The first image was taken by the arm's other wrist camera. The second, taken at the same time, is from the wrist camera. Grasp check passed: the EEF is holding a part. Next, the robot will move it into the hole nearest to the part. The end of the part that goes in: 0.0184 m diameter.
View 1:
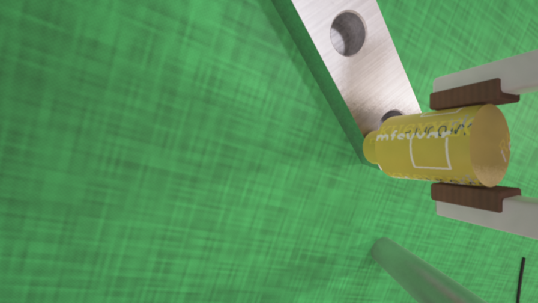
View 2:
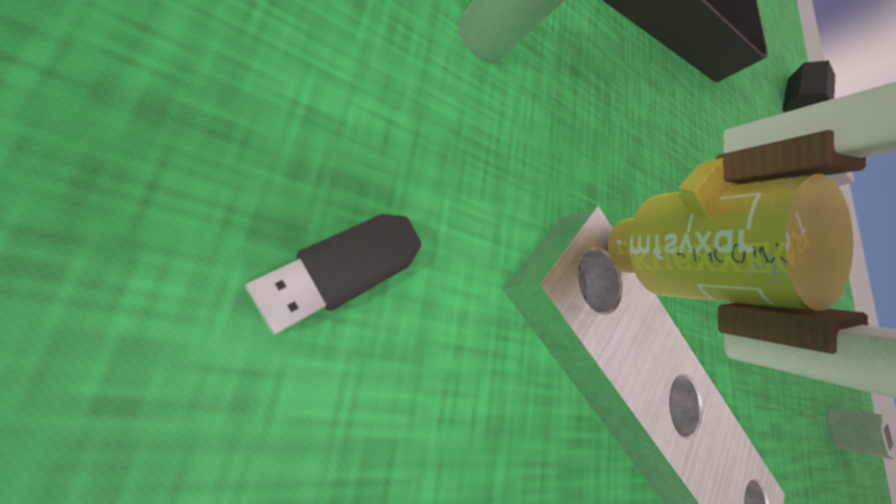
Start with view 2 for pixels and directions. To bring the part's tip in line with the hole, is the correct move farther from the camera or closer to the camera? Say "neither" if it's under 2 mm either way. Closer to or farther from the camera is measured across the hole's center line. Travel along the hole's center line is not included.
closer

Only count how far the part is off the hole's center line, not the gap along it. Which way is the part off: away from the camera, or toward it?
away

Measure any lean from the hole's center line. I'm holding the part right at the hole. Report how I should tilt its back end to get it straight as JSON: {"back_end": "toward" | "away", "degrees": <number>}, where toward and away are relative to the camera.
{"back_end": "away", "degrees": 8}
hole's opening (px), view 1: (393, 128)
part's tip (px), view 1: (374, 147)
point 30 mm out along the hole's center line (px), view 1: (448, 133)
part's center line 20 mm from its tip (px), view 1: (410, 146)
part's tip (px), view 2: (626, 245)
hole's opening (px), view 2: (601, 280)
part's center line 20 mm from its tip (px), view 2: (686, 244)
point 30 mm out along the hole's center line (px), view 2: (706, 267)
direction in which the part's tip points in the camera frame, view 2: [-0.40, 0.00, 0.92]
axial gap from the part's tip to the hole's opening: 2.0 mm
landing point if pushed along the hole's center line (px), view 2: (621, 246)
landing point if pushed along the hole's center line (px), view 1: (371, 146)

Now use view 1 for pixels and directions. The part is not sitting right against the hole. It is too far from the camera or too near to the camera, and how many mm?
Too near to the camera, by 12.4 mm.

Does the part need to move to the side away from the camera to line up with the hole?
Yes
